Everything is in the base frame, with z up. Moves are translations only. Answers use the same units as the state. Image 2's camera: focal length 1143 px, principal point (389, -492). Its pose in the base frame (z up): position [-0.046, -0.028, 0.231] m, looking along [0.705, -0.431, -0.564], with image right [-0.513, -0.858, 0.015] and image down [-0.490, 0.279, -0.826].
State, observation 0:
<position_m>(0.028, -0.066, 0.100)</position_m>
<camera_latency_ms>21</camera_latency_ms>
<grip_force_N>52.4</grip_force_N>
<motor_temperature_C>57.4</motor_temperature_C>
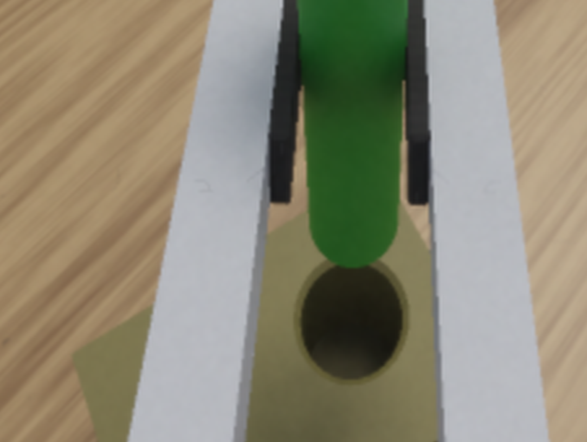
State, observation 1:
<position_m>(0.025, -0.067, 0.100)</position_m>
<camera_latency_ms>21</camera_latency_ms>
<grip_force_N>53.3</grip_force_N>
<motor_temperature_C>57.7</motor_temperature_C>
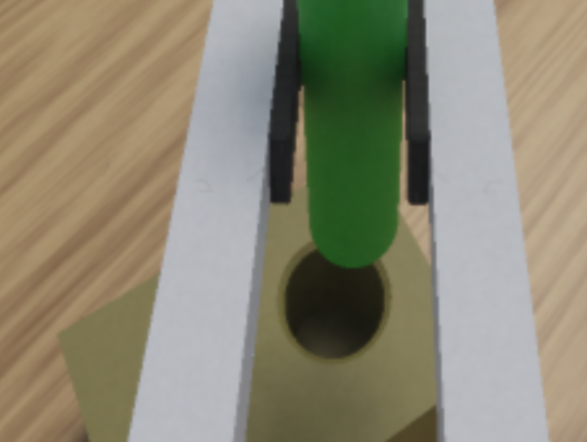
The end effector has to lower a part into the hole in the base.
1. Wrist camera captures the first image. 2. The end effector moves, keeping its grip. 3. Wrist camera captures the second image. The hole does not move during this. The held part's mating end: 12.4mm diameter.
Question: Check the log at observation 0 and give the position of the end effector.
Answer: (0.028, -0.066, 0.100)
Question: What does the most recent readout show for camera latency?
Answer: 21 ms
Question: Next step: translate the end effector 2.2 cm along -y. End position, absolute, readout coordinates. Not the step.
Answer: (0.025, -0.089, 0.100)
